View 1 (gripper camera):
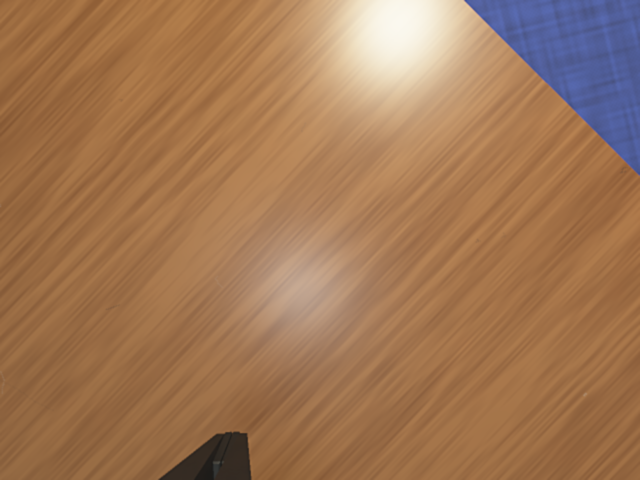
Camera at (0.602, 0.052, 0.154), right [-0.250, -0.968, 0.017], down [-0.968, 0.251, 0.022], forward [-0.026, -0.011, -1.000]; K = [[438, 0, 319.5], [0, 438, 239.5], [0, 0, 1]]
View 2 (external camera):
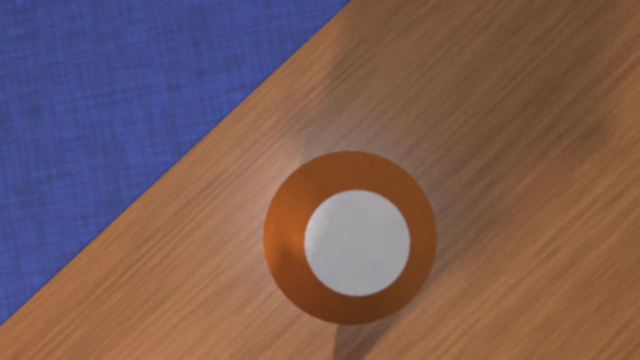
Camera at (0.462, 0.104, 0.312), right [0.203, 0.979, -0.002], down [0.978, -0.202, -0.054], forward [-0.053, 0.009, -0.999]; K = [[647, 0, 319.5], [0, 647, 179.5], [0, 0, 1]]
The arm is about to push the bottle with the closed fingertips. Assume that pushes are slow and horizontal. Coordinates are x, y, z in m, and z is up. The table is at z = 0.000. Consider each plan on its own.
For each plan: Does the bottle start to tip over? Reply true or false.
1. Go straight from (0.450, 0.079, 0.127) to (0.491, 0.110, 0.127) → true
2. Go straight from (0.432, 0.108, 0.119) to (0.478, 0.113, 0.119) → true
